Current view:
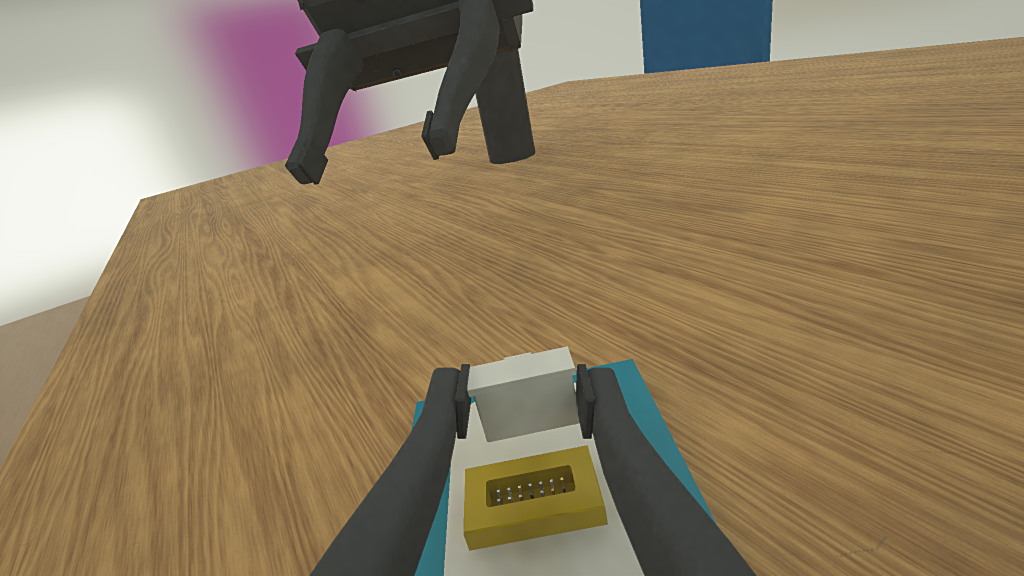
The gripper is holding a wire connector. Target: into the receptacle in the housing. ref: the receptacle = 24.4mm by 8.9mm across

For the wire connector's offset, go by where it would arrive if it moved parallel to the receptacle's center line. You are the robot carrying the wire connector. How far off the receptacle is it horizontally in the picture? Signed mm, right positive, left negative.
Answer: +4.6 mm
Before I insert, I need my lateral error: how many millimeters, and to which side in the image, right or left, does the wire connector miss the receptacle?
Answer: 4.6 mm, right
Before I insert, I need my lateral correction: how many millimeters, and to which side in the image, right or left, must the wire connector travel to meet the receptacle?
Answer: 4.6 mm, left
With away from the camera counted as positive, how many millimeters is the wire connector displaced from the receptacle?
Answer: 1.5 mm
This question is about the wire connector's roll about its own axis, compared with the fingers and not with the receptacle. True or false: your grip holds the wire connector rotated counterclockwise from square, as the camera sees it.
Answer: True
